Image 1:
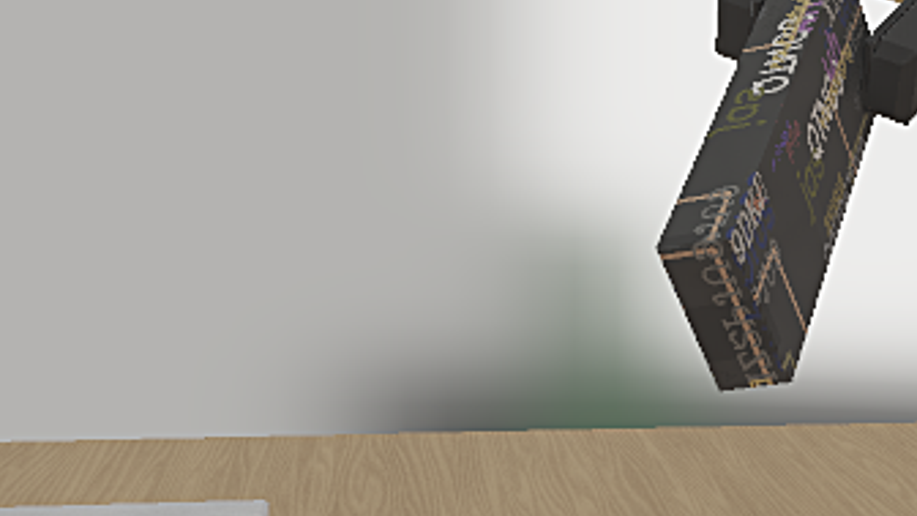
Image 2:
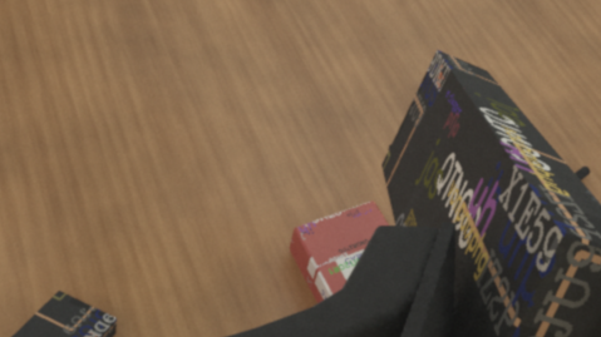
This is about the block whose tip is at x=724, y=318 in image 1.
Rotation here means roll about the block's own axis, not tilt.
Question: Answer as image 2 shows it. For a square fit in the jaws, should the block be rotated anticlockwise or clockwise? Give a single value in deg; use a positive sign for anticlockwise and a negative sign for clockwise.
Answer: 24.6
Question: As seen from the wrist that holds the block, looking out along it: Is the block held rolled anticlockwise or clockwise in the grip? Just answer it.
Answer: clockwise
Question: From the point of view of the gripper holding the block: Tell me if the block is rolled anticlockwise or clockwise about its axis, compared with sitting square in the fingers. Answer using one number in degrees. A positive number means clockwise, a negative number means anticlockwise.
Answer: 24.6
